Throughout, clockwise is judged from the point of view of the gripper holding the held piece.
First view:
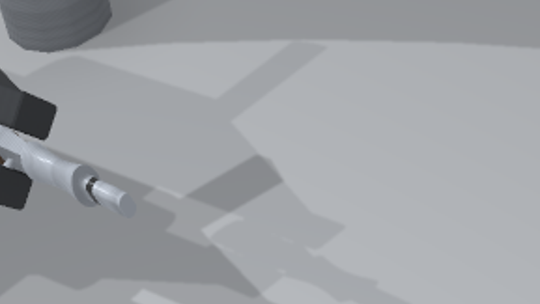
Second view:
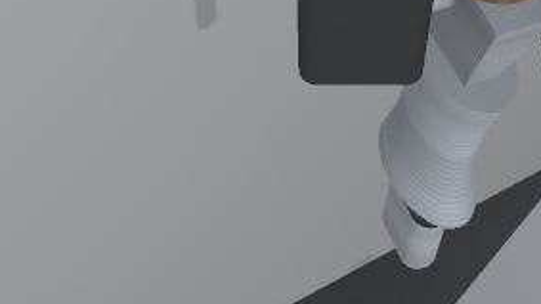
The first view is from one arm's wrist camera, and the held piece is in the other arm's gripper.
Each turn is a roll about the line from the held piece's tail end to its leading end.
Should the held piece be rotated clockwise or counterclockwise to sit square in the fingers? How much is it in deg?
Clockwise, 22 degrees
